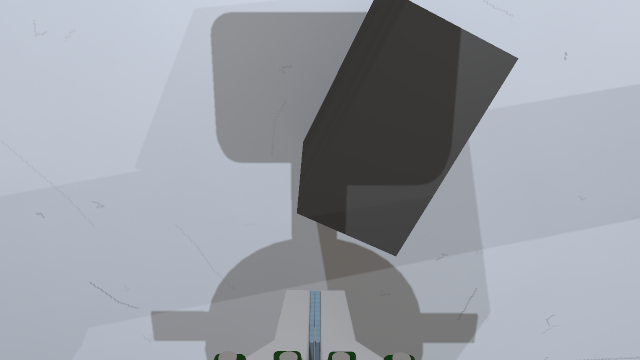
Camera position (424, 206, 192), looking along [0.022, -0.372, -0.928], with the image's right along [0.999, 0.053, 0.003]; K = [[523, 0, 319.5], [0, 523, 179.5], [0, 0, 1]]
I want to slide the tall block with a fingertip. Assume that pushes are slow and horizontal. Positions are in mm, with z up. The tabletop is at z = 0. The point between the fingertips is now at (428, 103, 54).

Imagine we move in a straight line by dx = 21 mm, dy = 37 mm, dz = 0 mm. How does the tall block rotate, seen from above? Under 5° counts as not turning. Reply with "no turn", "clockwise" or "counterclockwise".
counterclockwise

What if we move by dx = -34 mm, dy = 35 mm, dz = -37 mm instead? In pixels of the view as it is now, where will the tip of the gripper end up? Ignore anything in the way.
(224, 170)
